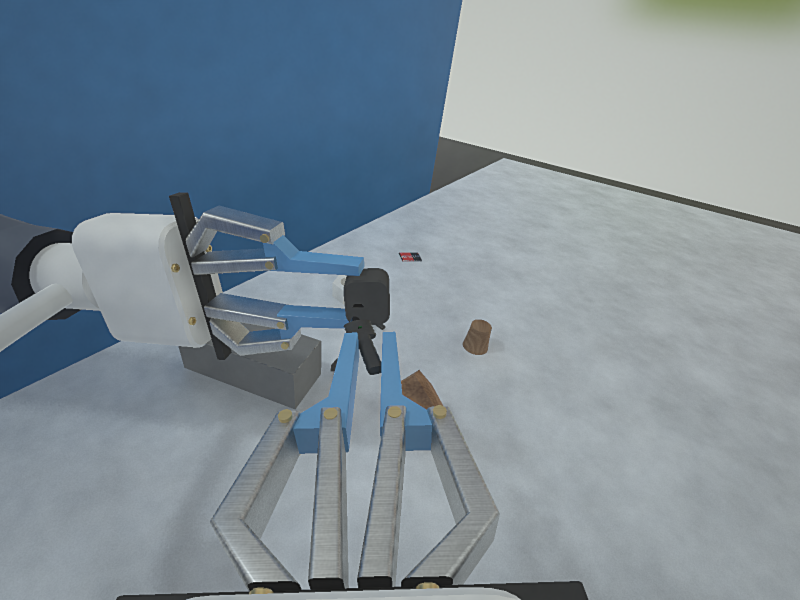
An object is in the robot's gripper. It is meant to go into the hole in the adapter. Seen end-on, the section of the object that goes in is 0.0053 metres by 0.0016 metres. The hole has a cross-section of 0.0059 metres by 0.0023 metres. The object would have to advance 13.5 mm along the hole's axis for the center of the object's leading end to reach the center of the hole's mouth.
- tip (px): (354, 317)
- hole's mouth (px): (358, 305)
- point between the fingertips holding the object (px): (370, 343)
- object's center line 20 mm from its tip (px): (363, 338)
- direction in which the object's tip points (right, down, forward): [-0.31, -0.46, 0.83]
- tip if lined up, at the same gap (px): (355, 318)
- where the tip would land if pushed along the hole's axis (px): (356, 304)
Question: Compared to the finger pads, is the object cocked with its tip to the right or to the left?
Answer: left
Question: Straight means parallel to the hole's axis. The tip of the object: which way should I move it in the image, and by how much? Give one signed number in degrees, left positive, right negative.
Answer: -16.5°
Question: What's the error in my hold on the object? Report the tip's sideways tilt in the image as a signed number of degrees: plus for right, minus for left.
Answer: -16.5°
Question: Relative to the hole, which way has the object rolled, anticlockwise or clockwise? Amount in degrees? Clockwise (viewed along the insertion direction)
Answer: Hard to tell from this view: somewhere between 15.0° clockwise and 13.0° anticlockwise. I'd look again from closer, or from another side.
